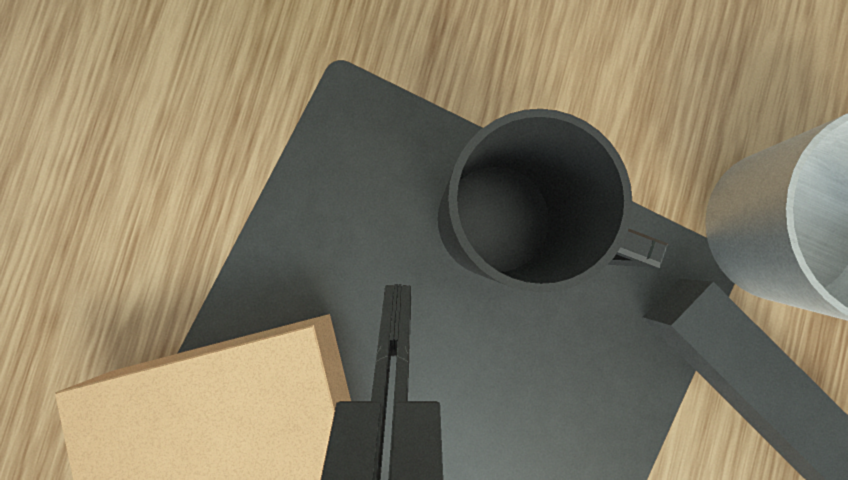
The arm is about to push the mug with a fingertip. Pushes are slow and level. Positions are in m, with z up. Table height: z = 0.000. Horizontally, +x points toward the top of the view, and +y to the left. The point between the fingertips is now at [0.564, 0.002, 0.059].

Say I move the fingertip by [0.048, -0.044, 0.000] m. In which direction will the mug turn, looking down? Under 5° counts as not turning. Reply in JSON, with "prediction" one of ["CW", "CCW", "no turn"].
{"prediction": "CW"}

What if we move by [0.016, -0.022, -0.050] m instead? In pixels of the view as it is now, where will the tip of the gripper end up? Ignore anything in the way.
[438, 257]

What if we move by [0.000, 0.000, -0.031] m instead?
[402, 286]

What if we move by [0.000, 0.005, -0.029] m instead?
[393, 286]

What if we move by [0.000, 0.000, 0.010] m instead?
[397, 295]

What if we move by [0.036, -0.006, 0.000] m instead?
[411, 217]

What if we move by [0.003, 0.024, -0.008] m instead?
[351, 283]

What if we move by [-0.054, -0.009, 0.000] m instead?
[417, 408]
